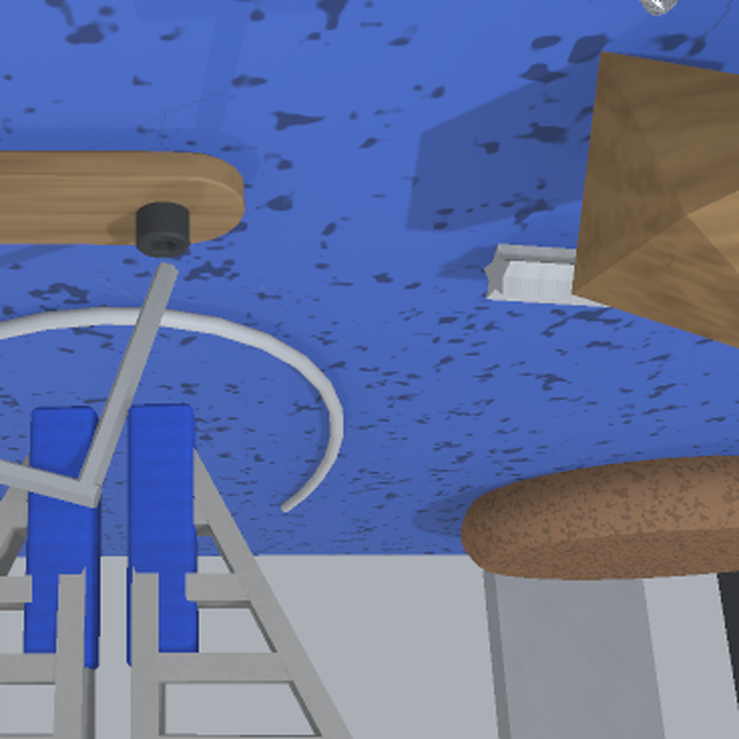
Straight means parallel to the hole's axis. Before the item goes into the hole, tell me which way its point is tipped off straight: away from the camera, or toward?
Away

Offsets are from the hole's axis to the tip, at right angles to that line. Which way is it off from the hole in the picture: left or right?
Right

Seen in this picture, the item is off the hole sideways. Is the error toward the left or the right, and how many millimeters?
Toward the right, 0.7 mm

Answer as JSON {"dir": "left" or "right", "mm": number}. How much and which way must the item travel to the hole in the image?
{"dir": "left", "mm": 0.7}

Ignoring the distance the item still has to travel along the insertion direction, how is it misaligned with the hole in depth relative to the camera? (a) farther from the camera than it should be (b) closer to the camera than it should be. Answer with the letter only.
a

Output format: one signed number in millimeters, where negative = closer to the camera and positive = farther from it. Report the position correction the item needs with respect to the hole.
-2.4

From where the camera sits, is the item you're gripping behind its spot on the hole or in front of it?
Behind

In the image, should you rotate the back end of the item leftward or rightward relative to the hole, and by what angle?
Rightward, 17°

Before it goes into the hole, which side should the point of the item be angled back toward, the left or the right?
It should be angled back toward the left.

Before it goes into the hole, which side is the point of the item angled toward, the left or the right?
It's angled toward the right.
